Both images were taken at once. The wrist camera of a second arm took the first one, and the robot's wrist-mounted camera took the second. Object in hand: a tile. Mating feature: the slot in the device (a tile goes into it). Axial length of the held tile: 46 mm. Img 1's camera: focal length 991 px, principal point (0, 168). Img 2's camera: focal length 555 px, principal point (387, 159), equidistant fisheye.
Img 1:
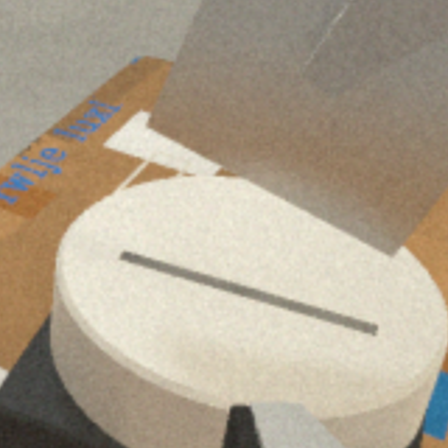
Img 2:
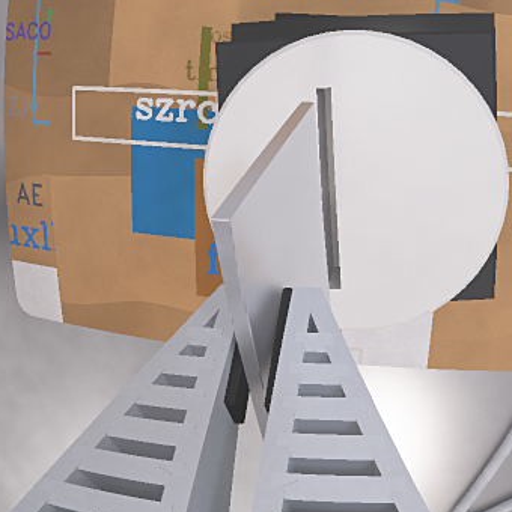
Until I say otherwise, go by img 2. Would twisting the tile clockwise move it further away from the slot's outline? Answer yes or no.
Yes
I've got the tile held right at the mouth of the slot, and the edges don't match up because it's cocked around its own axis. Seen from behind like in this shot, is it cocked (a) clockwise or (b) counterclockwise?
a
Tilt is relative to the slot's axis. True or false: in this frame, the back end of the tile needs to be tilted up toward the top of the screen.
True
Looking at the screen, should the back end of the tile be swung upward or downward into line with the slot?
upward
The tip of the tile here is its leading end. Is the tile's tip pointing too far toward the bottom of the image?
No
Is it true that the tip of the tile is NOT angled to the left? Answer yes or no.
yes
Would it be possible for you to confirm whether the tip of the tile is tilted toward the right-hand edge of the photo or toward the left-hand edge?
It is tilted toward the right-hand edge.
